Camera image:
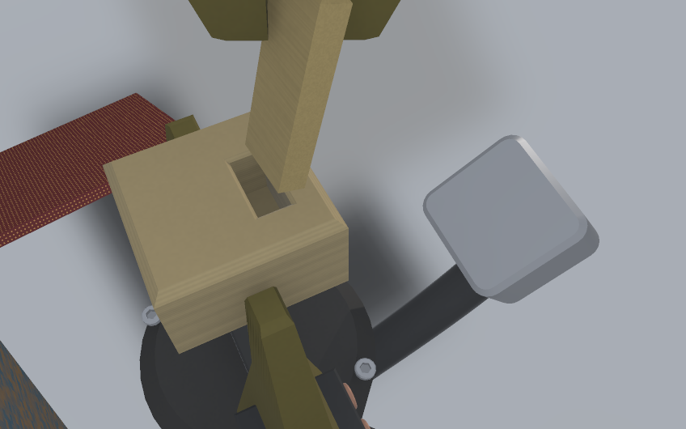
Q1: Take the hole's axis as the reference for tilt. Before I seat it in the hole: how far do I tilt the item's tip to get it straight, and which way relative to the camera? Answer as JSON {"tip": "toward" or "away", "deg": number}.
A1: {"tip": "away", "deg": 8}

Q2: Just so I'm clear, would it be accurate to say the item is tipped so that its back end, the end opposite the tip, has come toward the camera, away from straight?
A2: No

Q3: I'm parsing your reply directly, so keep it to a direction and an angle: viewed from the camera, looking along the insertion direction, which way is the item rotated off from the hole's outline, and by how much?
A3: counterclockwise 3°

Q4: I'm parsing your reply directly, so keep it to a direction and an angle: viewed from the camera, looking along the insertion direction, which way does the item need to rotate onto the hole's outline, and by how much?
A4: clockwise 3°

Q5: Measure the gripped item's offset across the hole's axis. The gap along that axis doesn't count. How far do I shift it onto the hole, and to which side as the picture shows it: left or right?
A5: 2.2 mm to the left

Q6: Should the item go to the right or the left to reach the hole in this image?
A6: The left

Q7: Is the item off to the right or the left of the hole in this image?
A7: The right

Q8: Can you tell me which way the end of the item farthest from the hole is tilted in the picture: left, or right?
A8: Right

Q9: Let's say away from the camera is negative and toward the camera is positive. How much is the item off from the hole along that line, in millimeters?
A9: +5.3 mm
